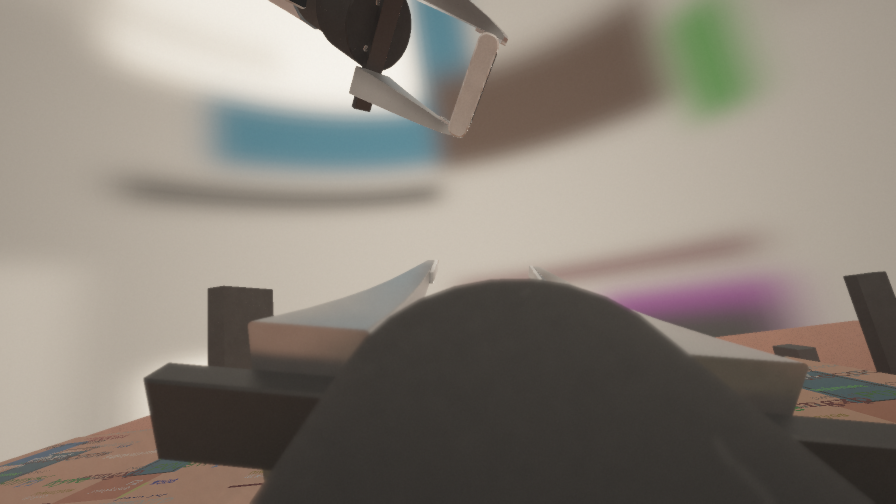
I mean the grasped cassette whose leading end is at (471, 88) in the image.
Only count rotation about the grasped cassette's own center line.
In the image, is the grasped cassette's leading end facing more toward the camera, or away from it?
toward

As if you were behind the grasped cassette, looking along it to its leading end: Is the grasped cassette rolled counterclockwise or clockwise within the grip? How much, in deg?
5° clockwise
